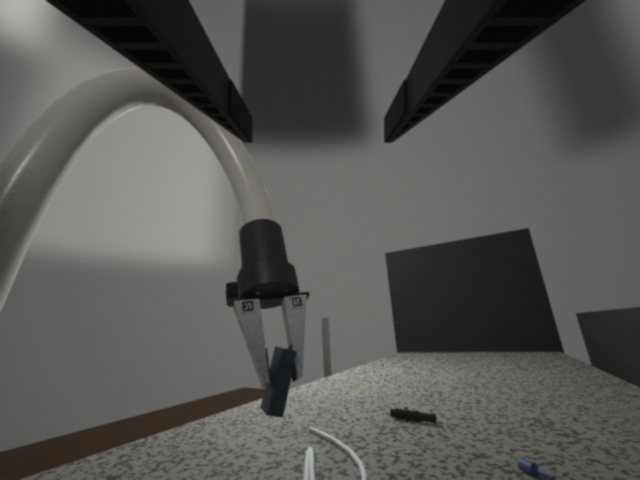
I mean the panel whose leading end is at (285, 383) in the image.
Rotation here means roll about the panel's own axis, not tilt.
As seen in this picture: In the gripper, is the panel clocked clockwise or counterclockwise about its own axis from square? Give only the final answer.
clockwise

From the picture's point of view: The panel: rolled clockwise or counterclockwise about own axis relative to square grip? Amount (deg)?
19° clockwise
